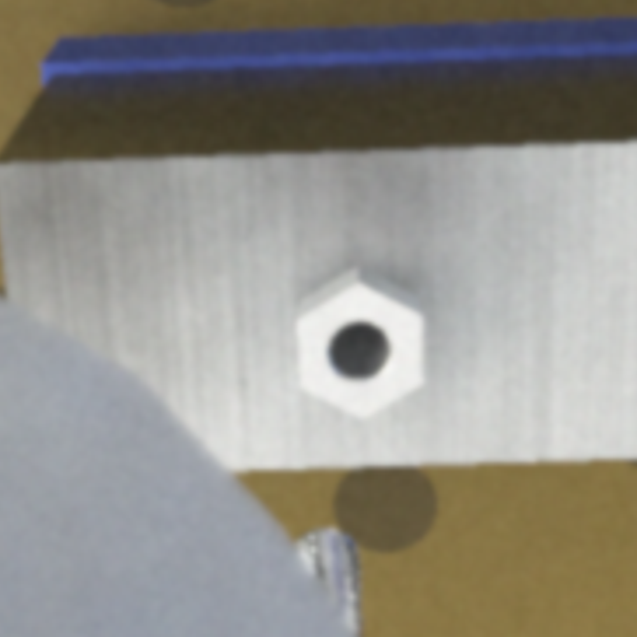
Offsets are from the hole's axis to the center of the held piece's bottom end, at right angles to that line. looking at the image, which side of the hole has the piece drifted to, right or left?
left
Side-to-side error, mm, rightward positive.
-4 mm
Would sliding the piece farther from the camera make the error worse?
Yes
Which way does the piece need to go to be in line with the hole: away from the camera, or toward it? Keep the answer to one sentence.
It needs to go toward the camera.
